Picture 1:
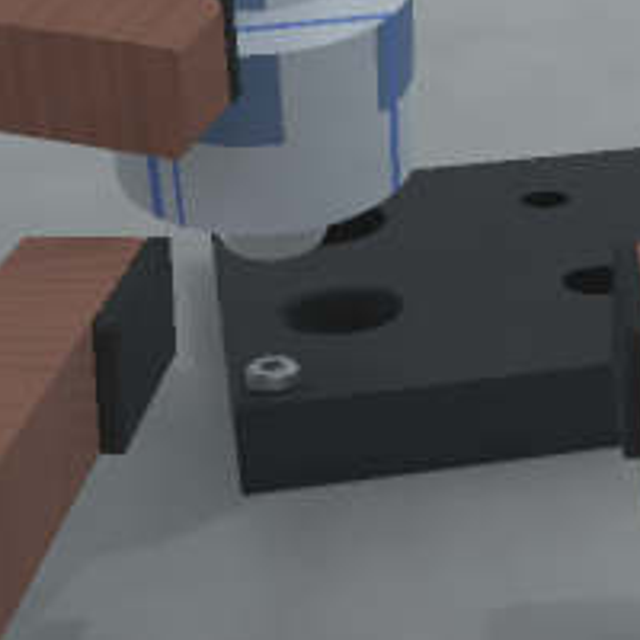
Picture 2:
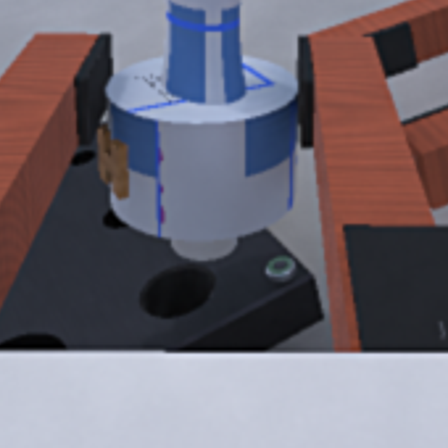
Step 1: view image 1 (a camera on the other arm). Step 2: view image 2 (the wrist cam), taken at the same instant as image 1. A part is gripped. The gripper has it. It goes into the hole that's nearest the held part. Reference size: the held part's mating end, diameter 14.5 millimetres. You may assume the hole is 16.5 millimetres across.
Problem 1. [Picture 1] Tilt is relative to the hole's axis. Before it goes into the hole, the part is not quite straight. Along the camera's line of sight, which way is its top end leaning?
Toward the camera

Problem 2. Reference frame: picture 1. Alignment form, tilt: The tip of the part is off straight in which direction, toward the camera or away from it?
The tip is off straight by 14° away from the camera.

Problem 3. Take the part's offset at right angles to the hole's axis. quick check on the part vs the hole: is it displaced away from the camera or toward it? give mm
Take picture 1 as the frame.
toward the camera, 7.2 mm

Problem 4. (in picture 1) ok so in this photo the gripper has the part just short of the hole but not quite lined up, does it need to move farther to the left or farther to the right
farther to the right

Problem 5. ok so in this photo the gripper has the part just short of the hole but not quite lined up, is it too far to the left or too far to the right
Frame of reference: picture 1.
too far to the left

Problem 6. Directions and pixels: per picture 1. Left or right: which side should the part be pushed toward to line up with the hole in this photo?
right
